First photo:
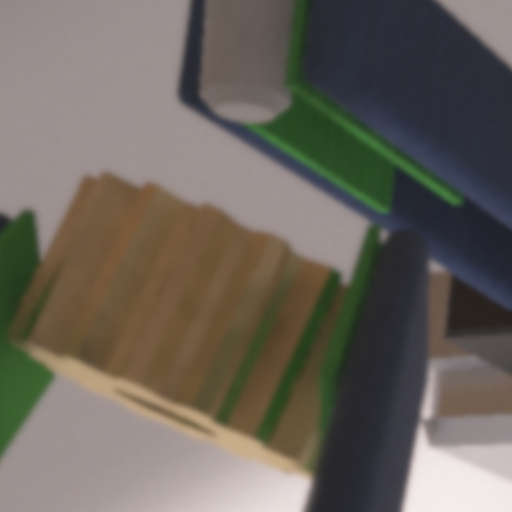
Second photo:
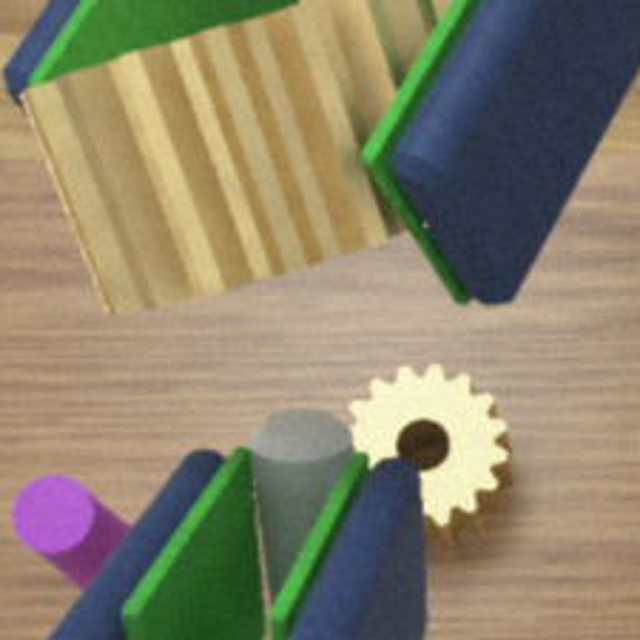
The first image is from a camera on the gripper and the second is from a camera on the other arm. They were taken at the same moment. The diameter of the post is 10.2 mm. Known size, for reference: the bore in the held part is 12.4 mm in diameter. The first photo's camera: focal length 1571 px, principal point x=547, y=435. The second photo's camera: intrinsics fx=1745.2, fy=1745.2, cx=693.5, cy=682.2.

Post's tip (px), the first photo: x=244, y=113
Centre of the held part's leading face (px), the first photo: x=239, y=253
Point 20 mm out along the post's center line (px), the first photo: x=232, y=284
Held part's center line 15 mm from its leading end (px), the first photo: x=182, y=374
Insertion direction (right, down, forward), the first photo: [0.04, -0.99, 0.12]
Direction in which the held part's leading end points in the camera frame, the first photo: [0.39, -0.91, 0.16]
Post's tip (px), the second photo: x=299, y=422
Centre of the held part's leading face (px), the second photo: x=300, y=252
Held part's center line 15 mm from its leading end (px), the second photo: x=243, y=89
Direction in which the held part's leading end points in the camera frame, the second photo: [0.26, 0.90, 0.36]
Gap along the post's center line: 17 mm
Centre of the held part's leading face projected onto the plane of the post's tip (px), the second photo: x=318, y=417
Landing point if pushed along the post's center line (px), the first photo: x=249, y=108
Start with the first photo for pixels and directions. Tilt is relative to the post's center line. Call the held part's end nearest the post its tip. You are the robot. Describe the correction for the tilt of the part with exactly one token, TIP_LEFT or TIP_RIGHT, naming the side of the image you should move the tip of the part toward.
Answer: TIP_LEFT
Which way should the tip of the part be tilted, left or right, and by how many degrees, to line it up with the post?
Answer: Left, 21 degrees
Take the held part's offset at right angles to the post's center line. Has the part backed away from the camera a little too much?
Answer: No
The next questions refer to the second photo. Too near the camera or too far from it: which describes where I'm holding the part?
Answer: Too far from it.
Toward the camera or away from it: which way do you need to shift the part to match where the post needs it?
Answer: Toward
